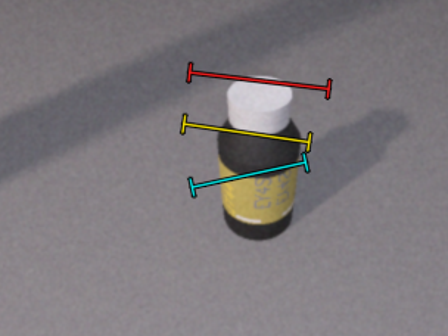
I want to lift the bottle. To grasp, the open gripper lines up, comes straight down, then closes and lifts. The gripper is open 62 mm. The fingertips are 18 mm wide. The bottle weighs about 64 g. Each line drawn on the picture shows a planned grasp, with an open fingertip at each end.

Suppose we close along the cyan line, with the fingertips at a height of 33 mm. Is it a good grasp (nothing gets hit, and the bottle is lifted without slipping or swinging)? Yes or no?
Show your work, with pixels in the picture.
Open fingertips: [192, 187] and [305, 162]
Way in: clear.
The fingers overlap it by 48 mm from their tips.
Width at the pads: 40 mm
Once gripped, the pads press on it head-on.
Weight: about 64 g
Center of mass: [258, 167], 1 mm horizontally from the middle of where it's gripped
The pads can hold that.
Answer: Yes
